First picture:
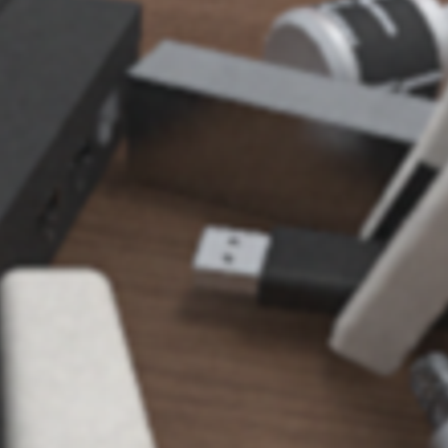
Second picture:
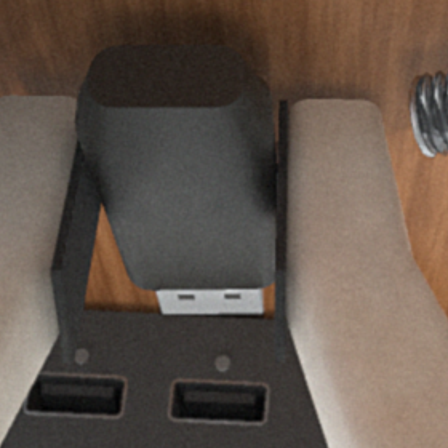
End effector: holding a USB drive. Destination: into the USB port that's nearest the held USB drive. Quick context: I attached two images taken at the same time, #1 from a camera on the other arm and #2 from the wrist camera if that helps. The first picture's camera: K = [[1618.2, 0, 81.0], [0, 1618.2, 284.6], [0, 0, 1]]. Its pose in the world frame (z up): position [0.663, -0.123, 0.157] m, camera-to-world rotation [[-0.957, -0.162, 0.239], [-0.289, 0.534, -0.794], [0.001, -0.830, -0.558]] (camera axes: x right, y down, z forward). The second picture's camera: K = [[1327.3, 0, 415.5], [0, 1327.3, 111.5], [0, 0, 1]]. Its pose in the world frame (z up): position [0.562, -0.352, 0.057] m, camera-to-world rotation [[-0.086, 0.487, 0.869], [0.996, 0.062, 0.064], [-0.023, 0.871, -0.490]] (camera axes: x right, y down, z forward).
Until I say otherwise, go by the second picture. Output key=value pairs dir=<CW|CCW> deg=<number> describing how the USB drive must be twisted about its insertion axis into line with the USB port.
dir=CW deg=3
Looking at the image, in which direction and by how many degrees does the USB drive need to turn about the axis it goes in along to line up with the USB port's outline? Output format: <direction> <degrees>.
clockwise 3
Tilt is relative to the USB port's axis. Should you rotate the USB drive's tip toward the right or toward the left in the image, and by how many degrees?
Toward the left, 2°
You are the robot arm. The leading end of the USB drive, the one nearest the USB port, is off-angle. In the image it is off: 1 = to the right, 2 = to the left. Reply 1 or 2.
1
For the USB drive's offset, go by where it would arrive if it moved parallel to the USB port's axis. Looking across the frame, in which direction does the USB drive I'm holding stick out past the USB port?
To the right.
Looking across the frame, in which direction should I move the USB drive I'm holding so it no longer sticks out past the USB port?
To the left.
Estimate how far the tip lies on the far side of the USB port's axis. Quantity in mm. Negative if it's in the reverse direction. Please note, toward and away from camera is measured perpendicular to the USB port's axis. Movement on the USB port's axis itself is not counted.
+4
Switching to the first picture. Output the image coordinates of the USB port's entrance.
[49, 211]
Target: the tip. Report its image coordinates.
[199, 256]
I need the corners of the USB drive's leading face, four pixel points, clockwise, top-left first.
[206, 227], [205, 247], [192, 285], [192, 265]
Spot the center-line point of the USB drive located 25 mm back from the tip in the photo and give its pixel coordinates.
[337, 275]
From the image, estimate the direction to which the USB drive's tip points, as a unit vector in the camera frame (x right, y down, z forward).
[-0.97, -0.14, 0.22]
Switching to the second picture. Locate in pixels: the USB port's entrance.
[219, 401]
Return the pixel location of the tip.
[214, 296]
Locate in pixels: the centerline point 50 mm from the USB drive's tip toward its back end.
[169, 89]
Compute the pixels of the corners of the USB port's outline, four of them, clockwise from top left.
[174, 380], [267, 385], [264, 423], [169, 418]
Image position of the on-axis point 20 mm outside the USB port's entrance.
[212, 353]
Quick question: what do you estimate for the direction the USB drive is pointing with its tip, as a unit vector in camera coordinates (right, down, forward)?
[-0.06, 0.48, 0.87]
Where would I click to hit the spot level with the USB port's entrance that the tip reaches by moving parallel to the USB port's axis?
[223, 371]
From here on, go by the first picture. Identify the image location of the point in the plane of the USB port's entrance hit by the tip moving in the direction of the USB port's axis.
[48, 231]
